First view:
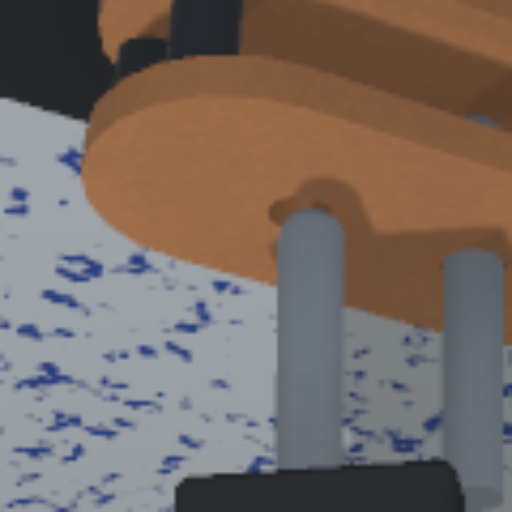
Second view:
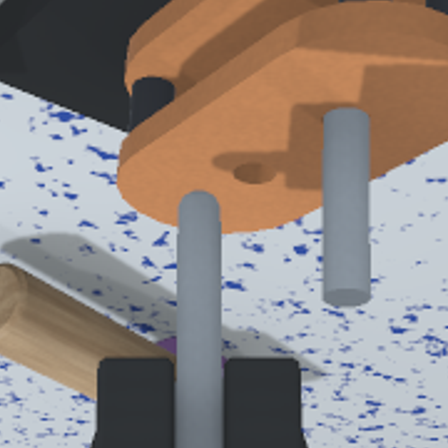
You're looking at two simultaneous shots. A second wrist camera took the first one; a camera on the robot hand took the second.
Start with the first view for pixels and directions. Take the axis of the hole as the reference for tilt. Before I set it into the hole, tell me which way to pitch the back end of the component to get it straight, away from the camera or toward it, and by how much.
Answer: Toward the camera by 2°

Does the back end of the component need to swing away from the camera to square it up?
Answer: No

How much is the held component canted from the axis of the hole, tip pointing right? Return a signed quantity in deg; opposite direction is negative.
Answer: -2

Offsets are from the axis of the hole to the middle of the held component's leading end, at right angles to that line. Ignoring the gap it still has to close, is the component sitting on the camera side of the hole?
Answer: Yes

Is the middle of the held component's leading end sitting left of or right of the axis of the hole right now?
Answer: right

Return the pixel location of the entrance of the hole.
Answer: (300, 214)

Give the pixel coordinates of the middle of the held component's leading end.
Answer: (311, 213)

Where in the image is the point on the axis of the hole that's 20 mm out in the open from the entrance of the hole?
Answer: (286, 465)

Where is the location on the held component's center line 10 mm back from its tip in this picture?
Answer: (310, 344)

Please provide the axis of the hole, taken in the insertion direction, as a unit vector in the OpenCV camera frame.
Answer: [0.04, -0.88, 0.47]

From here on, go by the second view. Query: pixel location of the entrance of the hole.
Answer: (254, 173)

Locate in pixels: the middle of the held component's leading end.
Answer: (199, 193)

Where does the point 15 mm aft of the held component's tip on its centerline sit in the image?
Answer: (199, 324)

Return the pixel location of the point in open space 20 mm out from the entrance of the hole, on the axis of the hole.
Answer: (249, 348)

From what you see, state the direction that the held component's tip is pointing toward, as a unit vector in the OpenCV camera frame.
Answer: [0.00, -0.90, 0.44]

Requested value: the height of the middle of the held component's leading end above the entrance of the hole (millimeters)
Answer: 4

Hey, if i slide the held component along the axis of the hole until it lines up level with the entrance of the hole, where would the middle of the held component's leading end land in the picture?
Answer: (200, 162)

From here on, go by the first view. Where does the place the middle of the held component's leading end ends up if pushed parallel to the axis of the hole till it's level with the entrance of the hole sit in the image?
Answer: (313, 168)

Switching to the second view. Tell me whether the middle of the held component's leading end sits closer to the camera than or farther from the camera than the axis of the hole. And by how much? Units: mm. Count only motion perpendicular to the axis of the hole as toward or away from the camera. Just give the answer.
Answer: 2 mm closer

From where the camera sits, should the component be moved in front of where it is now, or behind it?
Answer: behind

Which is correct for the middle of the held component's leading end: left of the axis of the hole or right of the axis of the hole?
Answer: left
